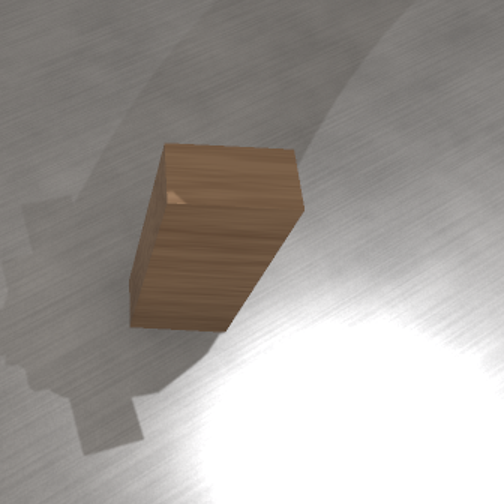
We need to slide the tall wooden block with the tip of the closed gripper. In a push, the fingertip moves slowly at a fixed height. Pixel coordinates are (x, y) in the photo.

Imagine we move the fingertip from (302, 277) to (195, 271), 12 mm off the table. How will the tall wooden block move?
It slides, and turns counterclockwise by about 20° (seen from above).
